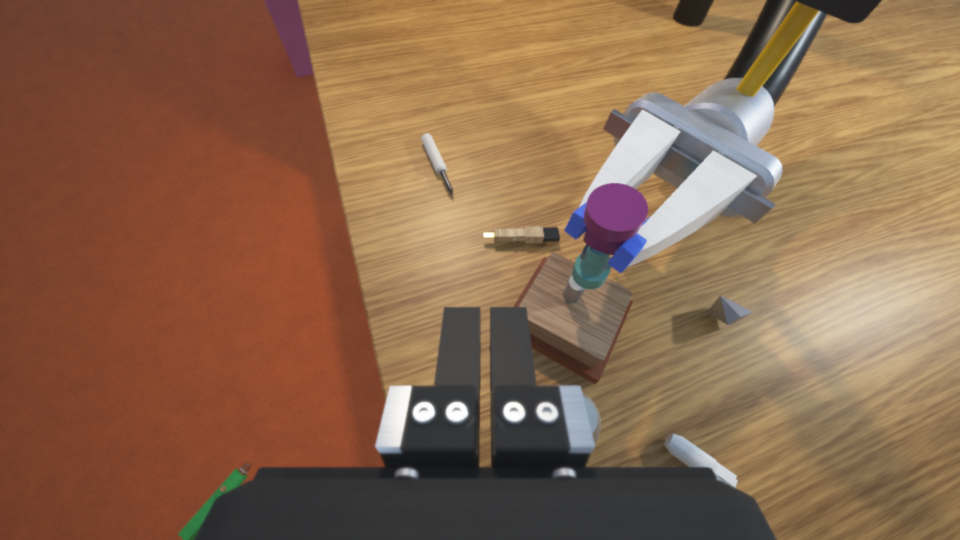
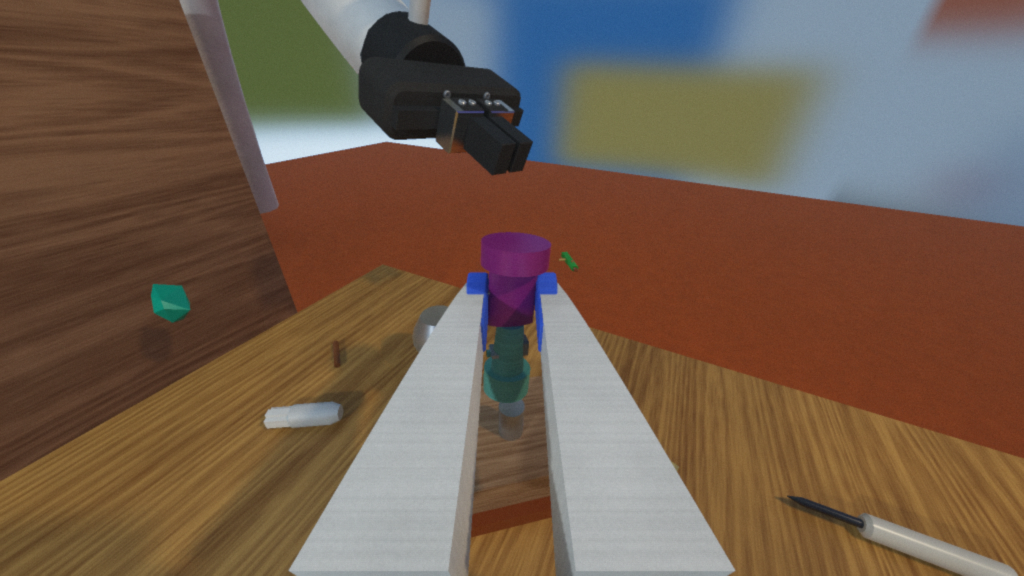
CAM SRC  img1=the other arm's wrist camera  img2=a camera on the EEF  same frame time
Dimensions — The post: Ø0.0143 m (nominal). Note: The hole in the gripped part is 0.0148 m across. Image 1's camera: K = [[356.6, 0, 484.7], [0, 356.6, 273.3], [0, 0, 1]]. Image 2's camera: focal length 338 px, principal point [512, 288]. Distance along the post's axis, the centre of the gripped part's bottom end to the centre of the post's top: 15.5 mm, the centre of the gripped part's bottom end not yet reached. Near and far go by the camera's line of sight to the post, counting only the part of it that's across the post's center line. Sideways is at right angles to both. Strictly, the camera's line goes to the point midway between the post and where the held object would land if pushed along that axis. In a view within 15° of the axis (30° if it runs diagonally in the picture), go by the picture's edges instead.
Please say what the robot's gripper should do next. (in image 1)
Tilt the gripped part's upper end 4° to the right and 7° further from the camera, pivoting on its leading end. Move the gripped part 3.7 mm to the left. Then push it straight on.
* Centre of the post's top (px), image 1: [578, 282]
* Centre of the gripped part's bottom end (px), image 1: [589, 274]
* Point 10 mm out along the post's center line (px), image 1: [582, 275]
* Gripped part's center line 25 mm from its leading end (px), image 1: [596, 257]
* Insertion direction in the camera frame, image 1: [-0.04, 0.50, 0.86]
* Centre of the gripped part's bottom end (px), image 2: [505, 387]
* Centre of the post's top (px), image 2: [511, 405]
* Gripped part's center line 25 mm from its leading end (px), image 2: [508, 347]
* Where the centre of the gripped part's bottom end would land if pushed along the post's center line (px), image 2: [505, 406]
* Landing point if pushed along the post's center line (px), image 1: [583, 284]
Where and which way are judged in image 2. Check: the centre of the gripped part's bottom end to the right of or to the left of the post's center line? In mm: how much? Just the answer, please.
3.6 mm left
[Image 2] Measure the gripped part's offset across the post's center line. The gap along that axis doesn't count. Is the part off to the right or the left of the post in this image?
The left
